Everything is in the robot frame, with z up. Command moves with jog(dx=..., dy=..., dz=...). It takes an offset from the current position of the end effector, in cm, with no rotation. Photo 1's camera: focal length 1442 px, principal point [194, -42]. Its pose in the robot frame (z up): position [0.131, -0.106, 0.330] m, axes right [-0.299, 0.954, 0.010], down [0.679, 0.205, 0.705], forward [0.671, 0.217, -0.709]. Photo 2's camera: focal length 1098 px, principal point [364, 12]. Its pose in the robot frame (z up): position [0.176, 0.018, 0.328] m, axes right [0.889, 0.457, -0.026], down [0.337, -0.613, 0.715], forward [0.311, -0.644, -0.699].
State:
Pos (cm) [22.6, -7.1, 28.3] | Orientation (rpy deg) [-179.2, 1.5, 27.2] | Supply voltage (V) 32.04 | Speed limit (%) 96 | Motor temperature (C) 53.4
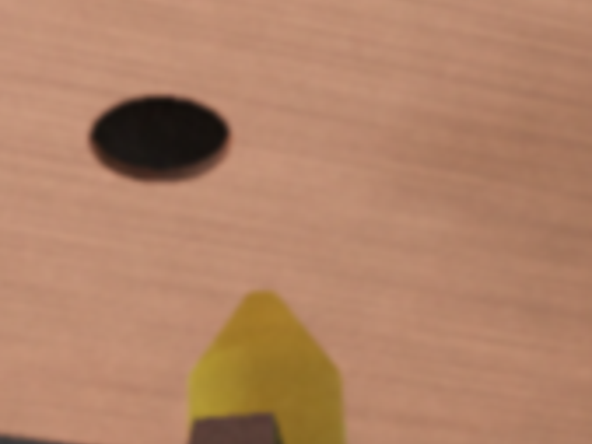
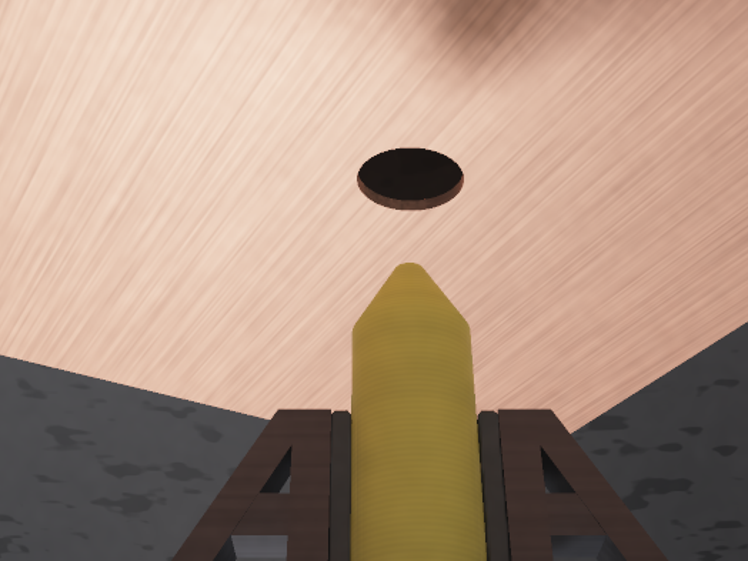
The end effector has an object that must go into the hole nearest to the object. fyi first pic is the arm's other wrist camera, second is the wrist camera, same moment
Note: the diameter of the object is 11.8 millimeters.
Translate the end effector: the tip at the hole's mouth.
jog(dx=0.4, dy=-0.7, dz=-1.7)
